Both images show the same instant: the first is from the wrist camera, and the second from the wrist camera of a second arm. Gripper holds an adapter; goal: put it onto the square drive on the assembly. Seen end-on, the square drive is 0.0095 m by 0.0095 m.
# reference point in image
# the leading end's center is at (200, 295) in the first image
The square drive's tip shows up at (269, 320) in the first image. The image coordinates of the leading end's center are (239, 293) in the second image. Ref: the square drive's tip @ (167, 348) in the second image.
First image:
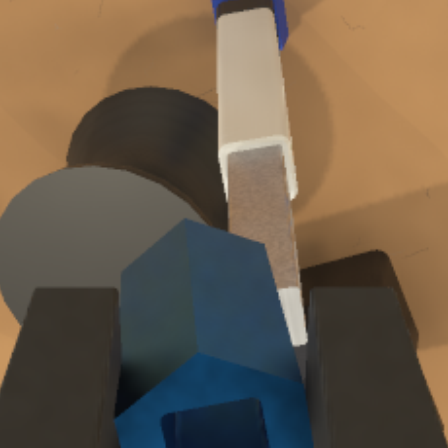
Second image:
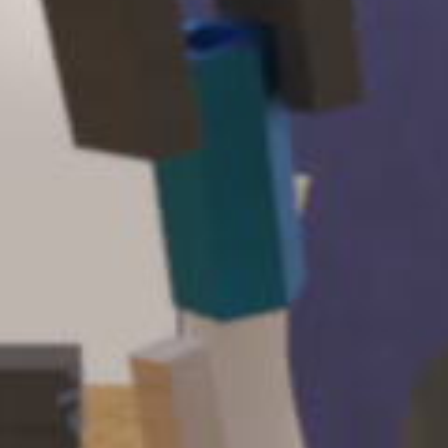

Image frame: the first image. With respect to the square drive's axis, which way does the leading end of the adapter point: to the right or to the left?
Left
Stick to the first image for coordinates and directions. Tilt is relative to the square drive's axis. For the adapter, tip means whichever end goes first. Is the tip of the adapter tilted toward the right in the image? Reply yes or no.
no
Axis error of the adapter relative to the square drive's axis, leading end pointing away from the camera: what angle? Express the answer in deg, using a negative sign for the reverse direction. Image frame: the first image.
9
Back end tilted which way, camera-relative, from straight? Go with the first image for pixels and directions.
Toward the camera.
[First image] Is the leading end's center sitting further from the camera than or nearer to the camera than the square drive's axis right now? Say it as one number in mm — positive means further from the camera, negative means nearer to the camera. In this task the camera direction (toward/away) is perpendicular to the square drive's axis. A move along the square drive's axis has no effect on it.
-8.9
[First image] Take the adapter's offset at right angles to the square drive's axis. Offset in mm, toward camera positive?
8.9 mm
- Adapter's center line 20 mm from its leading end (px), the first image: (208, 359)
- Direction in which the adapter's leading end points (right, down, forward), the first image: [-0.05, -0.45, 0.89]
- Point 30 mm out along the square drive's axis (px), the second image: (133, 162)
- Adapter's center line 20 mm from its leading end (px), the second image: (223, 173)
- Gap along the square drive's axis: 7.5 mm
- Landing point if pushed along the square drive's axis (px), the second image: (247, 339)
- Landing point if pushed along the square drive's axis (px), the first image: (200, 266)
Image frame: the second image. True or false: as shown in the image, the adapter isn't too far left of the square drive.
True
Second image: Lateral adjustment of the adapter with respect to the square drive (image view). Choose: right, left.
Left
